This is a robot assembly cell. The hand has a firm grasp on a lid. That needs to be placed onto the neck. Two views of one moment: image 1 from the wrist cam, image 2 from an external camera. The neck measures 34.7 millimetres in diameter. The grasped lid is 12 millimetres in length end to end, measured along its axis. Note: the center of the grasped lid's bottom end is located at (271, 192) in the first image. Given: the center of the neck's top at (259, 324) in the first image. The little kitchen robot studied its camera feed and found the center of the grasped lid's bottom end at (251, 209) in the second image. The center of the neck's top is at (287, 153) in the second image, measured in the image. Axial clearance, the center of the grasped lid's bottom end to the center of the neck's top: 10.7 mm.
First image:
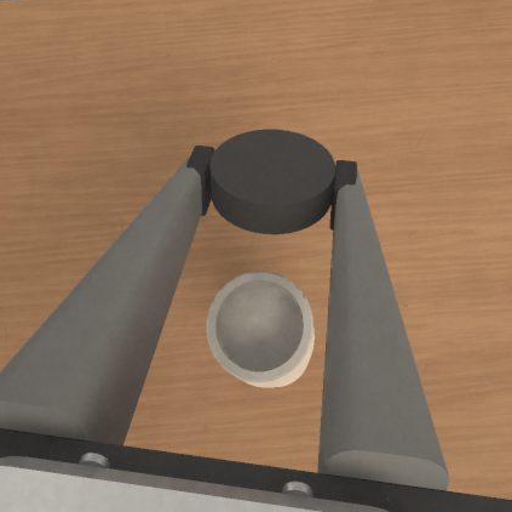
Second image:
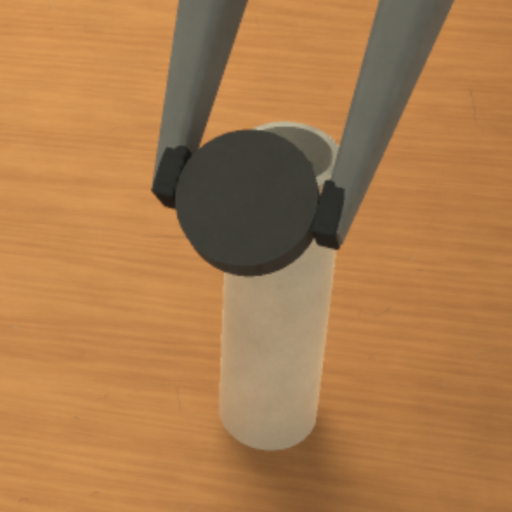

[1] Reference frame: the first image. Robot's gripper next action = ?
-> Tilt the lid's back end 3.7 deg left and 31.9 deg down in the image, pivoting on its lower end. Shift the lid 4.1 mm left and 41.1 mm down in the image. Then slide it straight on.
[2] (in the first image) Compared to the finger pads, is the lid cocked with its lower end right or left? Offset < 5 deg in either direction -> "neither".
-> neither
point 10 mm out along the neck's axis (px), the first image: (257, 321)
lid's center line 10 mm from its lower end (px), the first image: (272, 168)
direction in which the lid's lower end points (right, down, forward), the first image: [-0.04, 0.81, 0.58]
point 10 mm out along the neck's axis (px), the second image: (289, 128)
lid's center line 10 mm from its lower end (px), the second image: (246, 198)
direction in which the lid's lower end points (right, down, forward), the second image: [0.23, 0.32, 0.92]
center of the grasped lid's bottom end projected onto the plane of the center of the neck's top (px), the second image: (249, 236)
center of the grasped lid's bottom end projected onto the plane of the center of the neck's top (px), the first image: (273, 202)
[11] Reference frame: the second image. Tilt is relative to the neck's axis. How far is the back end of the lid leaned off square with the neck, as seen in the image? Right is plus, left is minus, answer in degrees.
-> -7.9°
